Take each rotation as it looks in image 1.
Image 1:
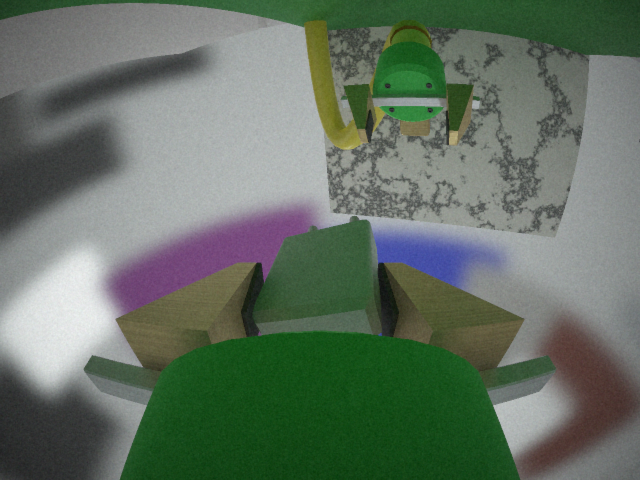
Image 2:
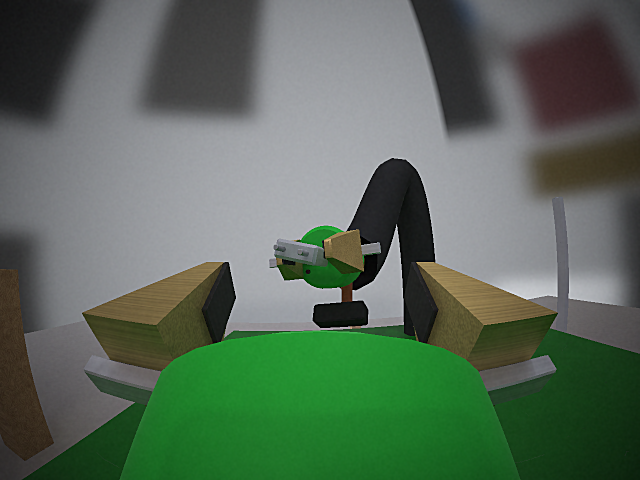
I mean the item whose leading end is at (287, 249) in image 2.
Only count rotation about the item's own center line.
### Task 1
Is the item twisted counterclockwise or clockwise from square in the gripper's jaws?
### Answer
Counterclockwise
